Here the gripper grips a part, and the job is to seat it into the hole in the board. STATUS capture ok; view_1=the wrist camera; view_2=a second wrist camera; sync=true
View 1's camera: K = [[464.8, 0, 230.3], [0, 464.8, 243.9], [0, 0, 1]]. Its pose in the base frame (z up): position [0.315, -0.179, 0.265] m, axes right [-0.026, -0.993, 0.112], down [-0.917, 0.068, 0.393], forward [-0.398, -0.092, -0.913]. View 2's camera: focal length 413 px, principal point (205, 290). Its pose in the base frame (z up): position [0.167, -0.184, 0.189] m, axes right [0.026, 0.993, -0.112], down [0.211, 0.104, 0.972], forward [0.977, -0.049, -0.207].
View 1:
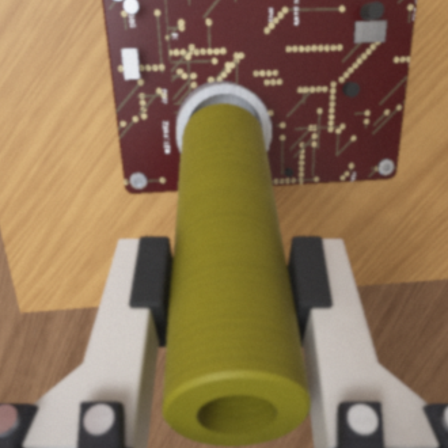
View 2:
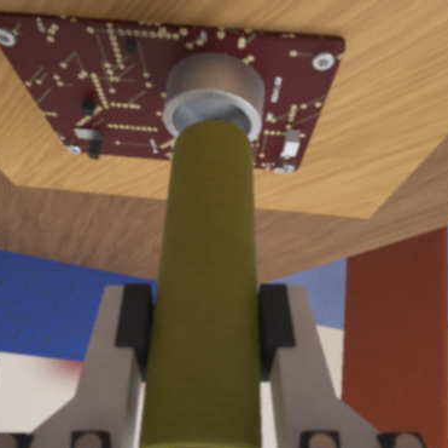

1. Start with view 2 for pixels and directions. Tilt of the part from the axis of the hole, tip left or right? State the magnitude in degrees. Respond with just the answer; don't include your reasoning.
left, 3 deg
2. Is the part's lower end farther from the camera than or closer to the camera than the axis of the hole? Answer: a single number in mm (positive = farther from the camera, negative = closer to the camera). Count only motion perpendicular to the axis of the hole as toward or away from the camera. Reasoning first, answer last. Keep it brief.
Tip at (212, 154), hole at (211, 124)
Gap along the axis ≈ 10.7 mm
Pushed straight in, it lands at (216, 124)
Its miss has a component of 0.7 px closer to the camera
Scale that way ≈ 1.85 px/mm
Offset = 0.7 / 1.85 = 0.4 mm
Answer: -0.4
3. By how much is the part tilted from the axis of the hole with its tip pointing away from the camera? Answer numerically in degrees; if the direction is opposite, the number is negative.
20
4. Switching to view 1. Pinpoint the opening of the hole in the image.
(224, 134)
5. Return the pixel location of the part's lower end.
(223, 141)
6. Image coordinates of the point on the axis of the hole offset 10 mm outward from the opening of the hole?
(227, 139)
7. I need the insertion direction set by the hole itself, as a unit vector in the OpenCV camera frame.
[-0.11, -0.39, 0.91]
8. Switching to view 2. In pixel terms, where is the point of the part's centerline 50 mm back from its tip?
(207, 287)
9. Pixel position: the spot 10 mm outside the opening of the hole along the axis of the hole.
(208, 152)
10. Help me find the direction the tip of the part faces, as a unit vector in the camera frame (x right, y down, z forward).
[0.04, -0.85, 0.52]
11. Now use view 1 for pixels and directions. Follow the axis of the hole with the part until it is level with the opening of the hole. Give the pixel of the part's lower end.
(219, 135)
